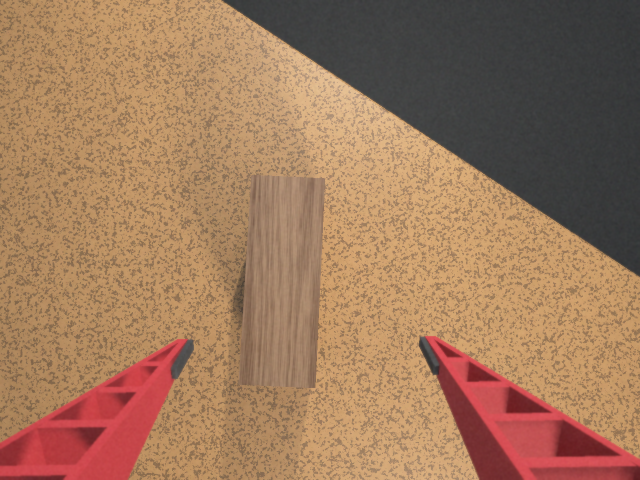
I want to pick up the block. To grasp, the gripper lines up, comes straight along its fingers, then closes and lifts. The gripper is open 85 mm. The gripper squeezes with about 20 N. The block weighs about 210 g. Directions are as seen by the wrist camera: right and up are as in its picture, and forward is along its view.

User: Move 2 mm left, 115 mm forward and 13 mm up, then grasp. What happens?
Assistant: It's held firmly, and lifts cleanly.
